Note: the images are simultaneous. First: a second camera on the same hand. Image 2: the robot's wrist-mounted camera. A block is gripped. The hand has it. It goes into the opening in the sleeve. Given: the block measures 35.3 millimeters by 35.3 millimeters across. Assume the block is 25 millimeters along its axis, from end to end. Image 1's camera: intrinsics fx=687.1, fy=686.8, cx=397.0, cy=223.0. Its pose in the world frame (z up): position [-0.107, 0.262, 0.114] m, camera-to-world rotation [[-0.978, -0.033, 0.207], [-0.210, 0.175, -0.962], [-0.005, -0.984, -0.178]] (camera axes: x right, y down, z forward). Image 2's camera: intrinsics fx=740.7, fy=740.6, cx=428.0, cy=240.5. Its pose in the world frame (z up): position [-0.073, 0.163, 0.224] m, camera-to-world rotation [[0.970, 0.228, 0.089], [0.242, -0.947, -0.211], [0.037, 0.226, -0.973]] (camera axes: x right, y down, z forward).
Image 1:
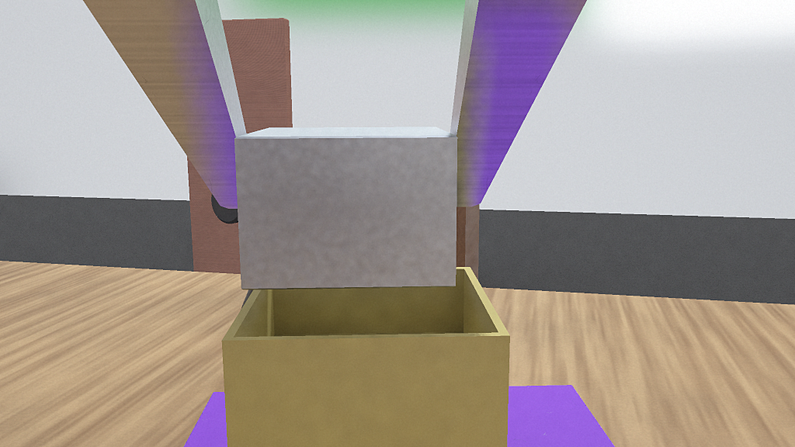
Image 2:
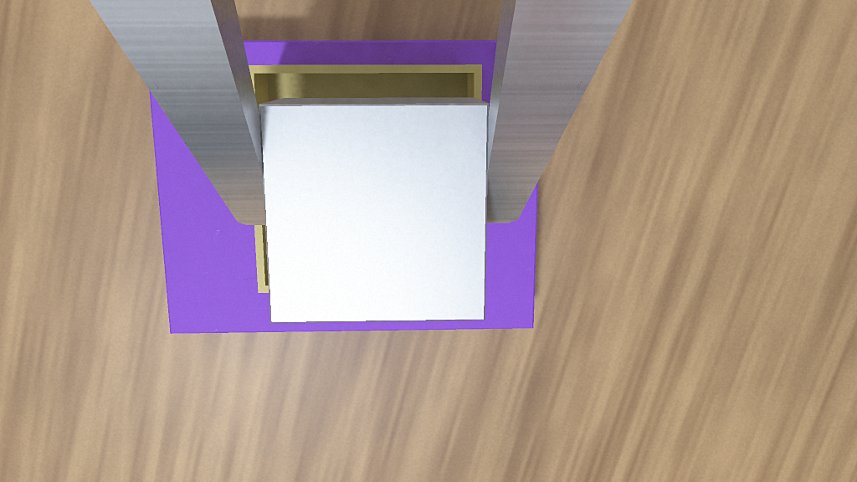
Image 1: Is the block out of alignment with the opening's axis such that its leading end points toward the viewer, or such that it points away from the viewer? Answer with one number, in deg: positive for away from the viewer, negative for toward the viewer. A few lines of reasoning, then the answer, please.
Leading end at [352, 263]
20 mm back along its center line: [350, 158]
If it were straight, that would be at [350, 158]
The difference has a component of 0.0 px away from the viewer
At about 0.46 px/mm, that's 0.0 / 0.46 = 0.0 mm
Its back end leans asin(0.0 / 20) = 0° that way
Final answer: 0

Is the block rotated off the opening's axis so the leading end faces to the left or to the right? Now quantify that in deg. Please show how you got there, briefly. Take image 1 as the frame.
Leading end at [352, 263]
20 mm back along its center line: [350, 158]
If it were straight, that would be at [350, 158]
The difference has a component of 0.1 px to the right
At about 5.42 px/mm, that's 0.1 / 5.42 = 0.0 mm
Its back end leans asin(0.0 / 20) = 0° that way
Final answer: 0°

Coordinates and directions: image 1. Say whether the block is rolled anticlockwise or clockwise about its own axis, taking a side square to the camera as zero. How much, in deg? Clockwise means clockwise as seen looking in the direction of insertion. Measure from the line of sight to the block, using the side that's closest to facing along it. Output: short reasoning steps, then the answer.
Across its leading end, its midline runs from [258, 264] to [444, 262]
Square to the camera, that would run from [258, 265] to [444, 261]
So it's rolled about 2° clockwise
Final answer: Clockwise, 2°

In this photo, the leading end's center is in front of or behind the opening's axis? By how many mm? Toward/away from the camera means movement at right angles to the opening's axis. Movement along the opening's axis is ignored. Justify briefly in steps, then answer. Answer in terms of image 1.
Leading end at [352, 263], opening at [367, 297]
Gap along the axis ≈ 6.4 mm
Pushed straight in, it lands at [352, 296]
Its miss has a component of 1.4 px away from the viewer
Scale that way ≈ 1.48 px/mm
Offset = 1.4 / 1.48 = 0.9 mm
Final answer: Behind, 0.9 mm
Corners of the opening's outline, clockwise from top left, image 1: [271, 271], [464, 268], [498, 332], [233, 337]
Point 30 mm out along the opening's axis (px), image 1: [365, 138]
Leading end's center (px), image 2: [380, 191]
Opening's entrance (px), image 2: [366, 182]
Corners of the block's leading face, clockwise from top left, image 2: [283, 97], [473, 97], [471, 278], [292, 281]
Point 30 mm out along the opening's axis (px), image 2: [358, 209]
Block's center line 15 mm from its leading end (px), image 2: [378, 205]
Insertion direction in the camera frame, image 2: [-0.04, -0.23, 0.97]
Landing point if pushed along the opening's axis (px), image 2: [381, 186]

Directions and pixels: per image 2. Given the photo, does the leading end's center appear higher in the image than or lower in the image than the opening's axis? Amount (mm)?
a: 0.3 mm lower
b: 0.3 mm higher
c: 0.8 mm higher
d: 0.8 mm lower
d

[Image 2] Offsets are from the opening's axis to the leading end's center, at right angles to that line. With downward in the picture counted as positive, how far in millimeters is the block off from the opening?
+0.8 mm
